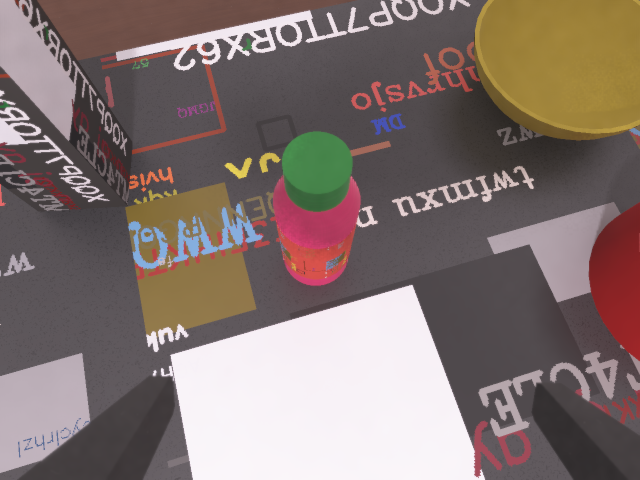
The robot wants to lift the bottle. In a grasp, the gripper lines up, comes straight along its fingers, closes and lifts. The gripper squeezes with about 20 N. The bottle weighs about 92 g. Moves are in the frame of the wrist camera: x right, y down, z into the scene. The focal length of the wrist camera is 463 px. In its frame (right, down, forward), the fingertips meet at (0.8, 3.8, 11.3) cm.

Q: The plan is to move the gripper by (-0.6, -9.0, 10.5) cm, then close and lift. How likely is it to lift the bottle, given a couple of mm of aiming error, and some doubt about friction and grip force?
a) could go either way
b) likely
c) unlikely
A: a

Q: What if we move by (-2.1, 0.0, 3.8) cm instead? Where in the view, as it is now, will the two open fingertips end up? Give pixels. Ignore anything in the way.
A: (148, 352) and (417, 357)

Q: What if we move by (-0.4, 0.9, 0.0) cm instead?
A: (159, 427) and (519, 433)

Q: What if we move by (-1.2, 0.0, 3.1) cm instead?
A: (165, 358) and (448, 363)

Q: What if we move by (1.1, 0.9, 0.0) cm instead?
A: (219, 429) and (578, 435)

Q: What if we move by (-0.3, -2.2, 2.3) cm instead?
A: (187, 290) and (487, 296)

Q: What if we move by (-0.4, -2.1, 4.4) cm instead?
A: (202, 285) and (462, 290)

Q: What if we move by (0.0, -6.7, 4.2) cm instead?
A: (213, 149) and (476, 154)

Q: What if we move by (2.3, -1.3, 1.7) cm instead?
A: (275, 326) and (588, 332)
